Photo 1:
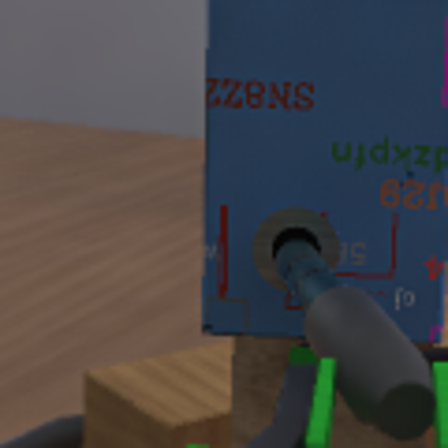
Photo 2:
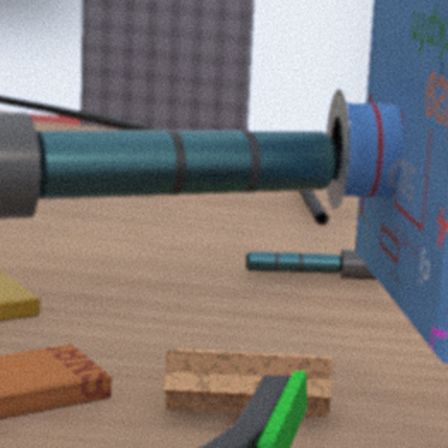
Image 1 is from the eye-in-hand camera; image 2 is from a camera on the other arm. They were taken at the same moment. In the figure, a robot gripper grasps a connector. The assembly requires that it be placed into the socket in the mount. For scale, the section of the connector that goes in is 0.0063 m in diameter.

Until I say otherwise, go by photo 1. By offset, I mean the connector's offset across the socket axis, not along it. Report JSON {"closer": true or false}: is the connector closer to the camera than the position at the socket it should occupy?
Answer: {"closer": false}
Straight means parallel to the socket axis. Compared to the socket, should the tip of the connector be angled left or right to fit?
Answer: Right.
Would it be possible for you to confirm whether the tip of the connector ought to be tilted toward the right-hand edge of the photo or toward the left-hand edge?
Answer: It ought to be tilted toward the right-hand edge.
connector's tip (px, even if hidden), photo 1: (295, 259)
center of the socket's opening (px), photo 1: (296, 250)
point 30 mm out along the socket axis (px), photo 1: (276, 311)
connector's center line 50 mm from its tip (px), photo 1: (384, 381)
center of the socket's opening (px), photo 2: (336, 149)
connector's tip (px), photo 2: (329, 160)
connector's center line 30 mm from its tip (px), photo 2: (28, 165)
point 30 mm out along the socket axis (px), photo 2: (31, 136)
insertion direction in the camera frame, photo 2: [0.95, 0.02, 0.32]
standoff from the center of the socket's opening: 0.7 mm
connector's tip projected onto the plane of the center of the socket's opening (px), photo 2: (335, 160)
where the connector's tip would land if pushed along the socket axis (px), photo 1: (296, 258)
